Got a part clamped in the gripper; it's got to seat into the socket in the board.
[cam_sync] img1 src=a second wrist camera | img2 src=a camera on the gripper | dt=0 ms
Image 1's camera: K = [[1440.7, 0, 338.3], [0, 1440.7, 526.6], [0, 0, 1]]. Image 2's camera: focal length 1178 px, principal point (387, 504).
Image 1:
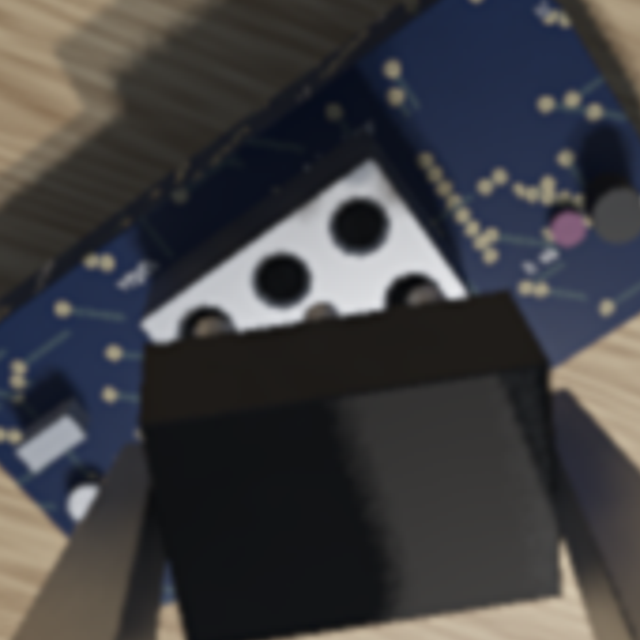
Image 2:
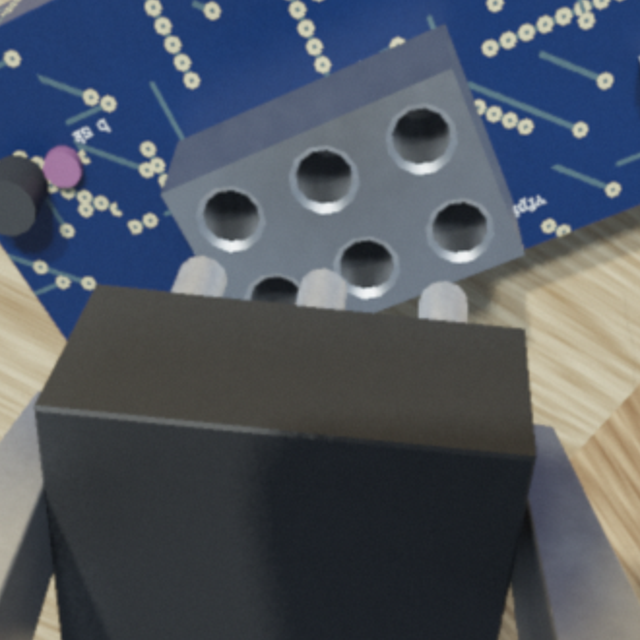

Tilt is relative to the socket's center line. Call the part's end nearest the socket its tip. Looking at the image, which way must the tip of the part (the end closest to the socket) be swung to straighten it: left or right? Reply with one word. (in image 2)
left
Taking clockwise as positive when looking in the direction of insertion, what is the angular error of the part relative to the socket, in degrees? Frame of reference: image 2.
28°
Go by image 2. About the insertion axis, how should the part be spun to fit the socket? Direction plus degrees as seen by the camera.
CCW 28°
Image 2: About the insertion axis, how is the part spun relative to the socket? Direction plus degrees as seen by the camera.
CW 28°
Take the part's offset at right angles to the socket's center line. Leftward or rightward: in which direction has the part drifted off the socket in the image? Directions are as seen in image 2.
Leftward
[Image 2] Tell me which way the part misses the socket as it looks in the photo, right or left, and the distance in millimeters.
Left, 2 millimeters
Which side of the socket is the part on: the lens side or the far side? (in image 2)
the far side
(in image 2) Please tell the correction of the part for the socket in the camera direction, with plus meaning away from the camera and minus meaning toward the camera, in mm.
-2 mm
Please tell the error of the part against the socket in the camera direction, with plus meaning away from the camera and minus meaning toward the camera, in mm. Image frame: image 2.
+2 mm
